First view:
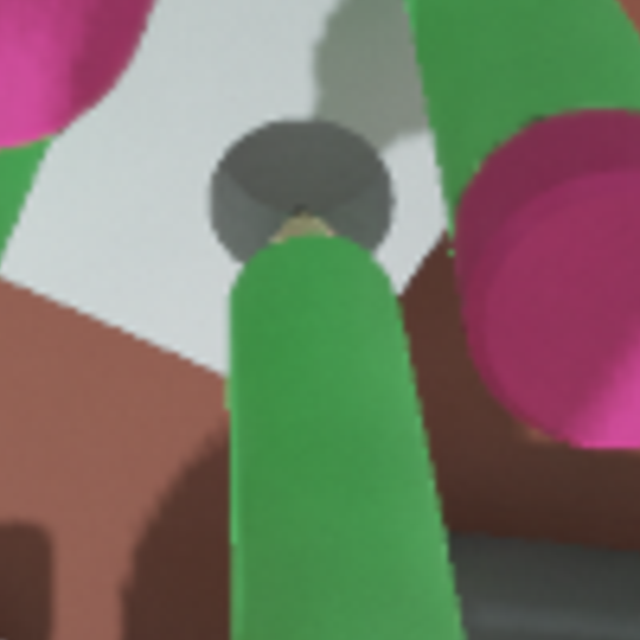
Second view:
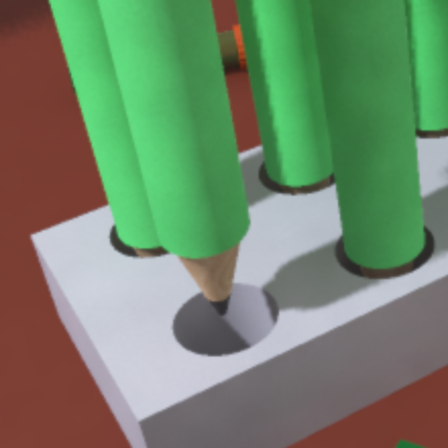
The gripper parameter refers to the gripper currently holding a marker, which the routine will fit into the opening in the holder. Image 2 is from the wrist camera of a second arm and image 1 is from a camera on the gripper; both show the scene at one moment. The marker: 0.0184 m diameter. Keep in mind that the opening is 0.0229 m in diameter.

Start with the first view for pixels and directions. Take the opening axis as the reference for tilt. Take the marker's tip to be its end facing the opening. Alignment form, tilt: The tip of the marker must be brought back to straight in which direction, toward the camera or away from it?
The tip must be brought back 2° away from the camera.

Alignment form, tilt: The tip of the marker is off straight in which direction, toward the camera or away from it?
The tip is off straight by 2° toward the camera.

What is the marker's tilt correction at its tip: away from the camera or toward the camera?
The tip needs 2° away from the camera.

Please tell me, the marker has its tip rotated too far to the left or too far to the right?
Too far to the left.

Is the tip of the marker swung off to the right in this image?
No.

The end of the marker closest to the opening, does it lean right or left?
It leans left.
